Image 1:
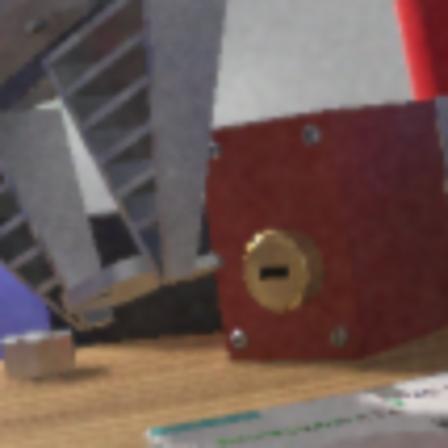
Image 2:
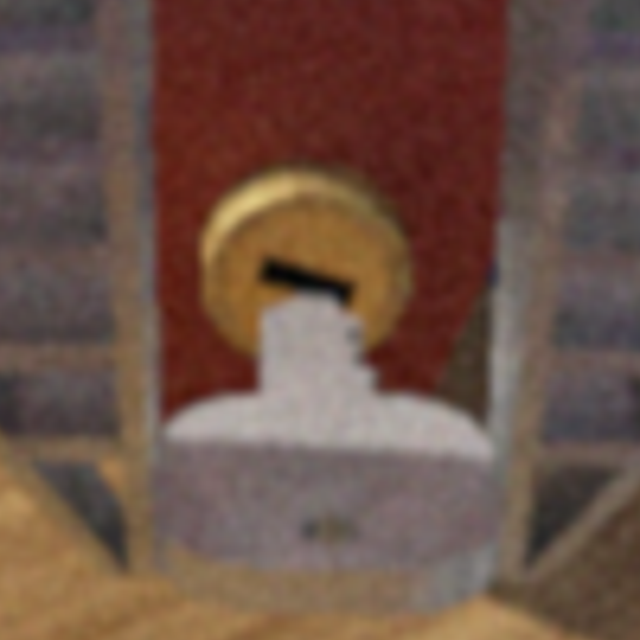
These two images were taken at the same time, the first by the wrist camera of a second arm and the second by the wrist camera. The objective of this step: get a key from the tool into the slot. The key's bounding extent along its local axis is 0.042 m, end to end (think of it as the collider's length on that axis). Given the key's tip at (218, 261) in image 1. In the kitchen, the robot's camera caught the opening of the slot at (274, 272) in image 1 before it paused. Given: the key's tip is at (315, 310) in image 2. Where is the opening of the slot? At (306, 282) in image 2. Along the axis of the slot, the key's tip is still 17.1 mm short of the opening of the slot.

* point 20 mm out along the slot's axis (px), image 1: (218, 285)
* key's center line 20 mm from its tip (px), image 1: (158, 274)
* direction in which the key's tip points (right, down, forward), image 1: [0.58, -0.04, 0.81]
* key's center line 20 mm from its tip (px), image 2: (322, 427)
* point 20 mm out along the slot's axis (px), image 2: (312, 383)
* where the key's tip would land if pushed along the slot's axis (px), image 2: (310, 228)
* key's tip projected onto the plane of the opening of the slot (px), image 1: (265, 251)
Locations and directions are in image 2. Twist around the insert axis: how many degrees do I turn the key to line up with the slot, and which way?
19°, clockwise
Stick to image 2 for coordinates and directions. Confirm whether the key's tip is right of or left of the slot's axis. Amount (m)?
0.0006 m right
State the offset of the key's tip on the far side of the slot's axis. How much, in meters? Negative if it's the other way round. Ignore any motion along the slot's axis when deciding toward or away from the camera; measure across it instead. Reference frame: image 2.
-0.0054
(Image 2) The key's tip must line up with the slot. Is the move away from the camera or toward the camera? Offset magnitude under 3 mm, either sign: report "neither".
away
